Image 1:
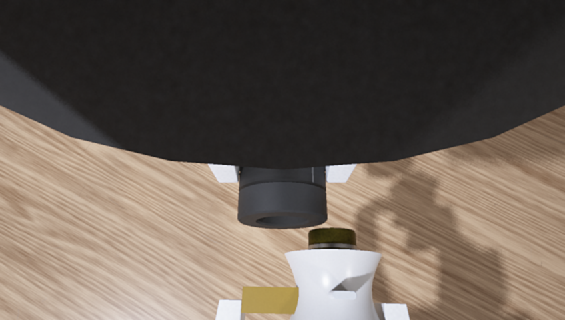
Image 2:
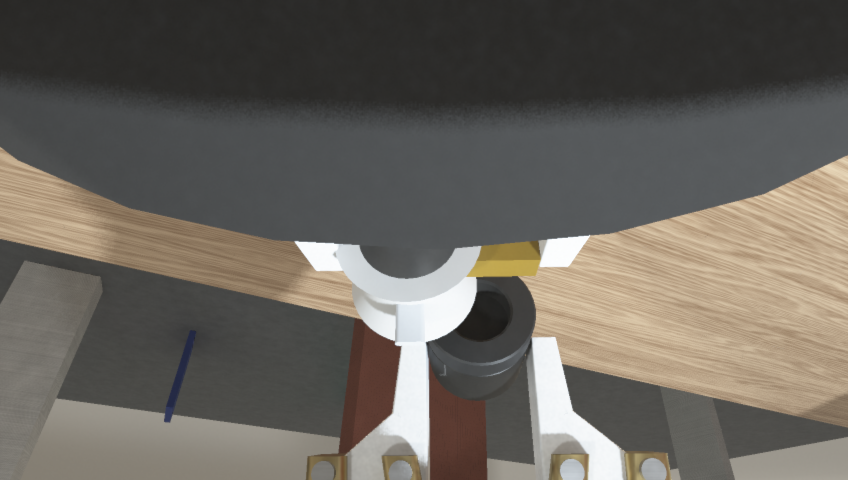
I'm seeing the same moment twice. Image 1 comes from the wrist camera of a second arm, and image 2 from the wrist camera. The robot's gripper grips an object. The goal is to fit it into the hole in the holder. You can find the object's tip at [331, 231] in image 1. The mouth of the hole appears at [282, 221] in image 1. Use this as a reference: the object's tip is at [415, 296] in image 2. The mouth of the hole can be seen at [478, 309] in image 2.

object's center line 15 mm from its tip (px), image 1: [333, 294]
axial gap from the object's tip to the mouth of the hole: 2.1 mm
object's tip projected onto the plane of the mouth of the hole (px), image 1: [331, 223]
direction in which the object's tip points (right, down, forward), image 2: [0.04, 0.52, 0.85]

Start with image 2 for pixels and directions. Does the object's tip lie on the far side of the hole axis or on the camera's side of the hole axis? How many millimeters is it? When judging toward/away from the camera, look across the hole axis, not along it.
far side, 2.6 mm

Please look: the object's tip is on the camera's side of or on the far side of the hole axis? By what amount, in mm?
far side, 2.6 mm
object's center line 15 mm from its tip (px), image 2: [411, 259]
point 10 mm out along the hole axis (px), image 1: [282, 263]
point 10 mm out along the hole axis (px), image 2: [480, 287]
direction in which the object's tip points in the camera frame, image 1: [0.02, -0.93, 0.36]
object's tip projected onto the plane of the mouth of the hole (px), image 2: [416, 300]

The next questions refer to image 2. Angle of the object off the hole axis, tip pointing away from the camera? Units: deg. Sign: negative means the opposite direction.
0
